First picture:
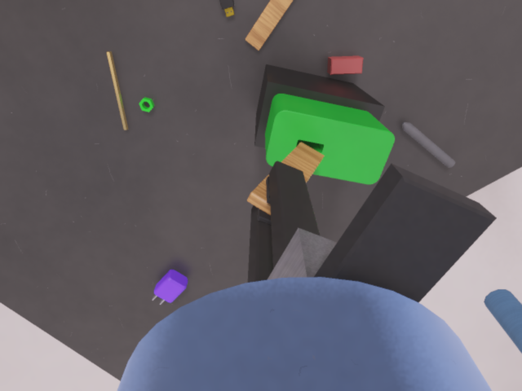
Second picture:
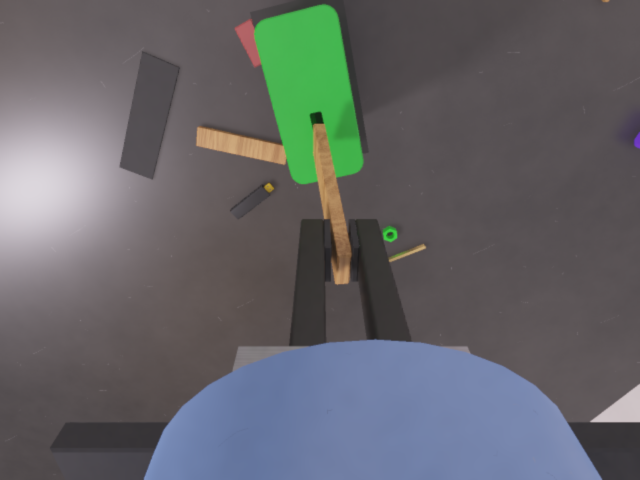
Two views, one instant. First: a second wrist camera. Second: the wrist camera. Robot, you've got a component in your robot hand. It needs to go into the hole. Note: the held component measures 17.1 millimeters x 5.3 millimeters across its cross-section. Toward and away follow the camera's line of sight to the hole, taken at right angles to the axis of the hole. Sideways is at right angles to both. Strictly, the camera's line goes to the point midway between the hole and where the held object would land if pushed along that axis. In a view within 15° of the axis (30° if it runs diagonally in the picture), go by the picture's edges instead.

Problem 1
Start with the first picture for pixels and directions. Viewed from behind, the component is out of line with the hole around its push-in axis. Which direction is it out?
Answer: Clockwise
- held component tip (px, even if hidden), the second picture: (318, 138)
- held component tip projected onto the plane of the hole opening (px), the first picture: (308, 145)
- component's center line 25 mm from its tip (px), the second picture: (324, 171)
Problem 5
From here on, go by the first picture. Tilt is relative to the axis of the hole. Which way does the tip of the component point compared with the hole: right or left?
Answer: Right
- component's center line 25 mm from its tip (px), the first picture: (300, 164)
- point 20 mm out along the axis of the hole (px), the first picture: (314, 157)
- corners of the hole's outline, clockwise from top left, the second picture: (309, 113), (321, 110), (328, 145), (317, 148)
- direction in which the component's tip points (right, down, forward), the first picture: [0.37, -0.41, 0.84]
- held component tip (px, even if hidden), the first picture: (310, 151)
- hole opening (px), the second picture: (319, 130)
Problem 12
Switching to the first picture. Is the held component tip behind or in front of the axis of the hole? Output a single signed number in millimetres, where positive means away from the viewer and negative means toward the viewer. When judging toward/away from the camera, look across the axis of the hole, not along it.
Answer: -1
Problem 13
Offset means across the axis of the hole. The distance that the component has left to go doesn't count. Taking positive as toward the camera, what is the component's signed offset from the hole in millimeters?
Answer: +1 mm
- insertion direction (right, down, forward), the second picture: [0.00, -0.47, 0.88]
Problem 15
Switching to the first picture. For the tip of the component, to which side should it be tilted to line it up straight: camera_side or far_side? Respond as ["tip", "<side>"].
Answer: ["tip", "camera_side"]
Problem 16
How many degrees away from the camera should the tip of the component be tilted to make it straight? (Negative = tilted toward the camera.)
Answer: -11°
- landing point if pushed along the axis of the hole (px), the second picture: (318, 132)
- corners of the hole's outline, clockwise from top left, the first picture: (297, 139), (324, 144), (321, 153), (295, 148)
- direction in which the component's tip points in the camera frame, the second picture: [-0.11, -0.75, 0.65]
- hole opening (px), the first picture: (309, 146)
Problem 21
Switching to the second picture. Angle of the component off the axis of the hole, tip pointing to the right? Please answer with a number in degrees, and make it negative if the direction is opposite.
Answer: -7
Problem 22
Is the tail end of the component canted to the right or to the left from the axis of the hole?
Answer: right
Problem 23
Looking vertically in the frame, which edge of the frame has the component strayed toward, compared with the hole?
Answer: The bottom edge
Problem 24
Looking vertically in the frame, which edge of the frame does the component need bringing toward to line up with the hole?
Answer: The top edge
